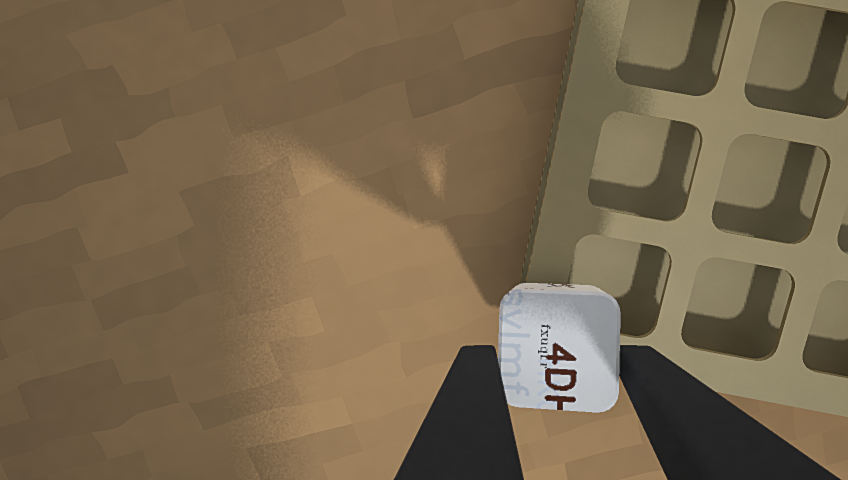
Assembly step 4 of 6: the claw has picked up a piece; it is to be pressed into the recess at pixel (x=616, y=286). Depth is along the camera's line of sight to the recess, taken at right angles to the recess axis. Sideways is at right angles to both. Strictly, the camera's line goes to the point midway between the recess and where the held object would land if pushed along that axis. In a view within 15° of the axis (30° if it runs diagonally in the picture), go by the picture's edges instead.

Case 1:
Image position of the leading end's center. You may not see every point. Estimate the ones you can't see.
[556, 331]
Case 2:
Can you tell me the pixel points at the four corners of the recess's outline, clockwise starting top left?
[578, 231], [675, 249], [652, 341], [558, 323]
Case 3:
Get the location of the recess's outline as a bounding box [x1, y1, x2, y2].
[558, 231, 675, 341]
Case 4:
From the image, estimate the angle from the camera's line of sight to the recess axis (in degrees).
18
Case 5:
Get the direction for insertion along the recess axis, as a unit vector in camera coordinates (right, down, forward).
[0.07, -0.18, 0.98]
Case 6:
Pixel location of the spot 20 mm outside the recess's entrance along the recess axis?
[635, 310]
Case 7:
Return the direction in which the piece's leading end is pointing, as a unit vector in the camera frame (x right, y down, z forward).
[0.17, 0.03, 0.98]
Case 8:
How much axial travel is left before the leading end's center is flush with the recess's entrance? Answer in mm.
5.2 mm
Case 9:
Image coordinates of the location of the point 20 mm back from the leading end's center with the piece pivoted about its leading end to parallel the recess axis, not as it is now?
[567, 361]
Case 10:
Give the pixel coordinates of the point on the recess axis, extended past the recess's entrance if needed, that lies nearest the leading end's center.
[620, 292]
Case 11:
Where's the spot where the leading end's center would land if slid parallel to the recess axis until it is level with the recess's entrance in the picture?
[553, 324]
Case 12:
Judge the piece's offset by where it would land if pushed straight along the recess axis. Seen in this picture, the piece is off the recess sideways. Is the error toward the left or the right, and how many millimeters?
Toward the left, 17.7 mm
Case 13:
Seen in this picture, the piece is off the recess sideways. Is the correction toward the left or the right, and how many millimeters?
Toward the right, 17.7 mm
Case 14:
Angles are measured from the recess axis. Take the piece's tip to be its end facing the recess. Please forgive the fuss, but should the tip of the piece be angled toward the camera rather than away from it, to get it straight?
Yes
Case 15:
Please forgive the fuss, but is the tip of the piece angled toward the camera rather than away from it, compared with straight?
No
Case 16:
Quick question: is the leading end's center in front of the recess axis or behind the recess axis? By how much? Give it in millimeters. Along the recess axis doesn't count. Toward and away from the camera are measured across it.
1.2 mm behind
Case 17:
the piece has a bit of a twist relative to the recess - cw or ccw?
ccw
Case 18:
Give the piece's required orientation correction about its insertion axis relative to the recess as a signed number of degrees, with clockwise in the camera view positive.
10°
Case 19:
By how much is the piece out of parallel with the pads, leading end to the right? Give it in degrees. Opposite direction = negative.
10
